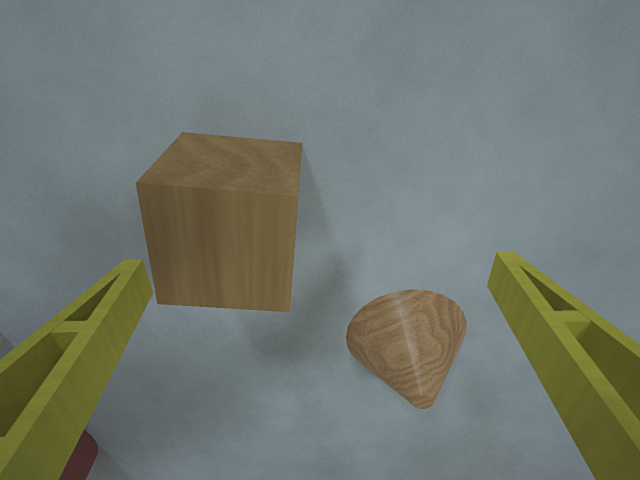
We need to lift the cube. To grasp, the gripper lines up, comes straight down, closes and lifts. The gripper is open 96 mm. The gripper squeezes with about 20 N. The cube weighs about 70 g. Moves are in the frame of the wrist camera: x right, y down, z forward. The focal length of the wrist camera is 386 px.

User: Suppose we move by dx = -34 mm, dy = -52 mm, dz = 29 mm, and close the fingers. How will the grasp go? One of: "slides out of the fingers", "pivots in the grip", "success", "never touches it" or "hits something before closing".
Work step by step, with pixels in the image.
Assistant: Open fingertips: [90, 122] and [360, 117]
Their height above the table: 17 mm
Way in: clear.
Between the pads: nothing. They close 3 mm to the side of it.
Answer: never touches it

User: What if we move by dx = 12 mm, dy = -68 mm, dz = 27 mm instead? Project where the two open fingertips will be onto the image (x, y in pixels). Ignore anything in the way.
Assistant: [217, 75] and [492, 69]

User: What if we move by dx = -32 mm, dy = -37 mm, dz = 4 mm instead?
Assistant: [43, 147] and [374, 141]
